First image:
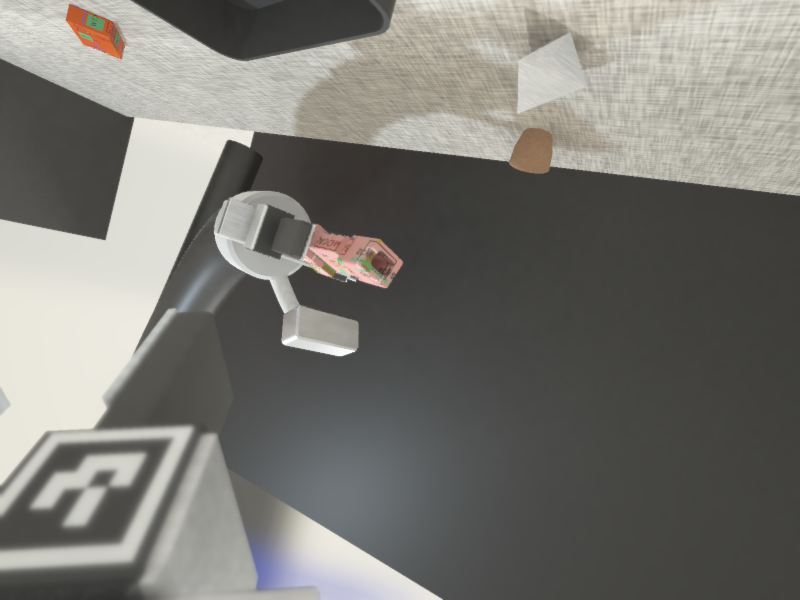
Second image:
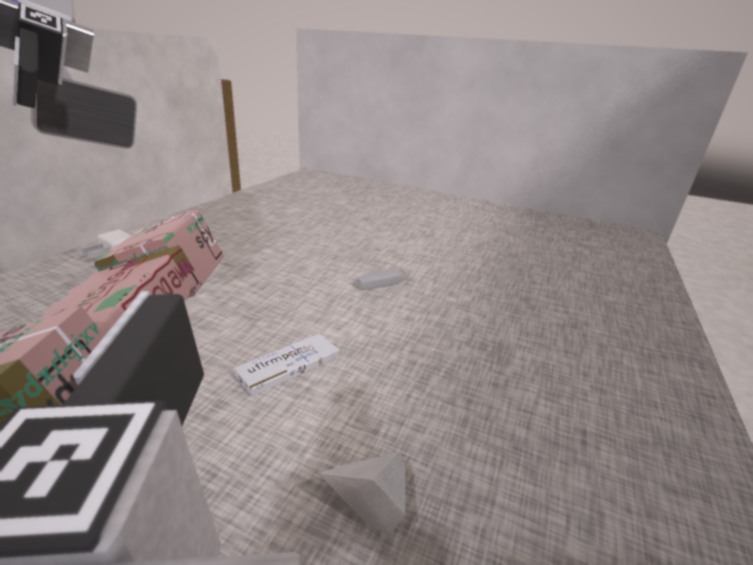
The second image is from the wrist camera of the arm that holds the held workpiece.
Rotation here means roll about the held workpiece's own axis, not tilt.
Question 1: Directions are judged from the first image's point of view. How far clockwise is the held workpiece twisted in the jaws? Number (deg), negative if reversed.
18
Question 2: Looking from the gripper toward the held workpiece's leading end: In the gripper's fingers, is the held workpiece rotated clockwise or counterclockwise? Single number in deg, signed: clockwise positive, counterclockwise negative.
-18
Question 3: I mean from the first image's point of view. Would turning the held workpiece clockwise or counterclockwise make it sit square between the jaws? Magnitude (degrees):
counterclockwise, 18 deg
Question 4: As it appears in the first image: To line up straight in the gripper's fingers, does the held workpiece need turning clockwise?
no
